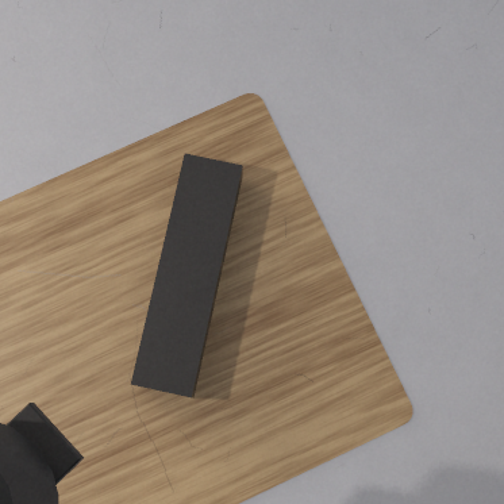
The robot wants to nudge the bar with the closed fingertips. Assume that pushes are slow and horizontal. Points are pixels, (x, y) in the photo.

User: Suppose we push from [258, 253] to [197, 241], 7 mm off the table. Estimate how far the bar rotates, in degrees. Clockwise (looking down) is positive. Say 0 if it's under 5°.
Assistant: -25
